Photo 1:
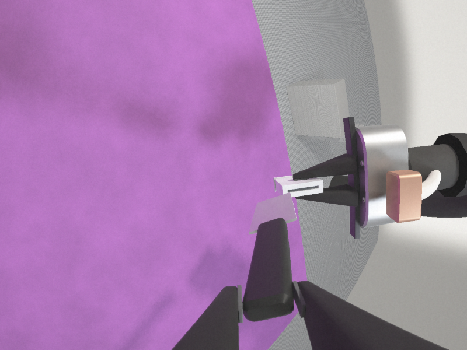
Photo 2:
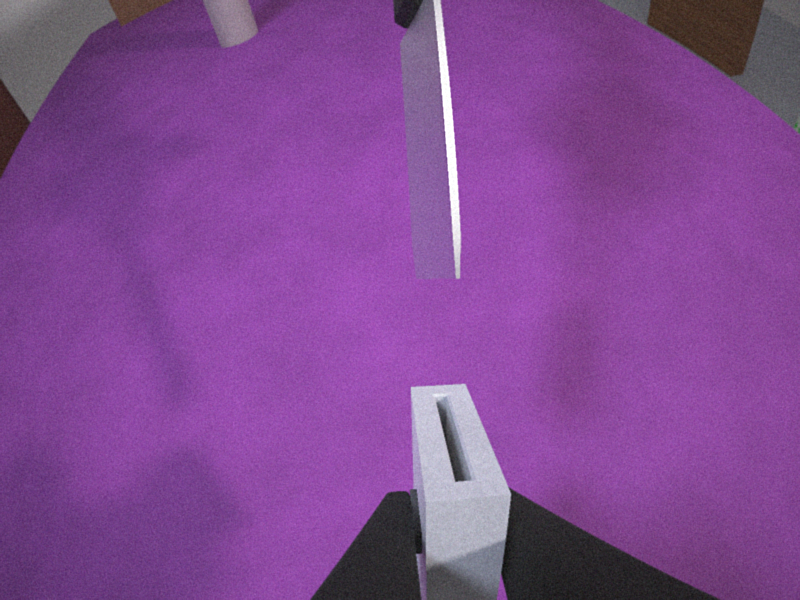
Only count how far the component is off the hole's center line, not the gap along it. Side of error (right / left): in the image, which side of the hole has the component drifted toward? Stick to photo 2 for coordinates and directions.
Left
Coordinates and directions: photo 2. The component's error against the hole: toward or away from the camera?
Away
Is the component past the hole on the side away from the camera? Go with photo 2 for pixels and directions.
Yes
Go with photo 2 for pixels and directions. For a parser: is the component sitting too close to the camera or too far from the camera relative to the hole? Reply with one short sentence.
It is too far from the camera.
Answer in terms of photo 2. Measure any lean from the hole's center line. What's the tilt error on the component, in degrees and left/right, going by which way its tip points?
2° right
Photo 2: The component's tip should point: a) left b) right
a
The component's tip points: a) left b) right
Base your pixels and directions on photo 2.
b
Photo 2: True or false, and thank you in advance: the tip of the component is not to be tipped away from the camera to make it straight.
False
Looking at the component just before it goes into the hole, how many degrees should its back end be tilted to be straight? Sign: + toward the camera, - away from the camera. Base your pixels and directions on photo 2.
+9°
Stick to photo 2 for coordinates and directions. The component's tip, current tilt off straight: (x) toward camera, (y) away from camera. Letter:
x
